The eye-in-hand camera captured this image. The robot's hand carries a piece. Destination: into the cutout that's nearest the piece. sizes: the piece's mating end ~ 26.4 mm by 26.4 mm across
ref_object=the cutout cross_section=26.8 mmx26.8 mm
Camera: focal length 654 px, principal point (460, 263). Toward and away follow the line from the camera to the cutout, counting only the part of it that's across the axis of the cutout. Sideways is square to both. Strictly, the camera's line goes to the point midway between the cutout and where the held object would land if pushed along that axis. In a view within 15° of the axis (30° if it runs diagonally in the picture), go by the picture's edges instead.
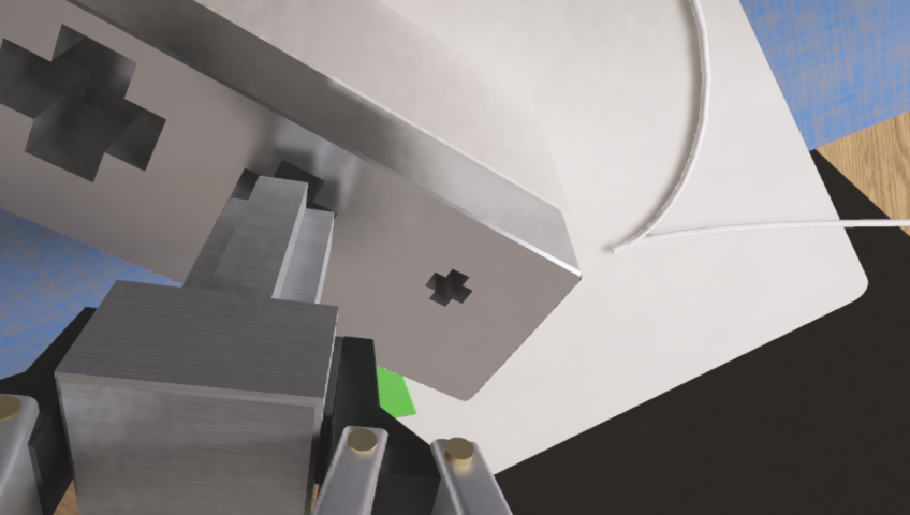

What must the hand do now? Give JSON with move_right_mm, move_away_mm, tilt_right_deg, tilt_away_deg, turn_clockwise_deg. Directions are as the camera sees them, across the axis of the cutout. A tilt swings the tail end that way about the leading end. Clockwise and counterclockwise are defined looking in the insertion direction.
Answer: {"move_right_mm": -1.0, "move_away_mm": 0.9, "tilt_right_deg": 0, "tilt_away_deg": 3, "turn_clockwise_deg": 22}

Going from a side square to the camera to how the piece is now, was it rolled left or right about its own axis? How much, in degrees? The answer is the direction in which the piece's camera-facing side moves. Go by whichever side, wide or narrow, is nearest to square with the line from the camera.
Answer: 13 degrees left
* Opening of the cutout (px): (283, 207)
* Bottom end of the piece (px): (281, 224)
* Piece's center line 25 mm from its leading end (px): (262, 278)
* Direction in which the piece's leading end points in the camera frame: [-0.06, -0.54, 0.84]
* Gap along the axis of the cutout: 9.3 mm
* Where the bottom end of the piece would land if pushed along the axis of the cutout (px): (287, 206)
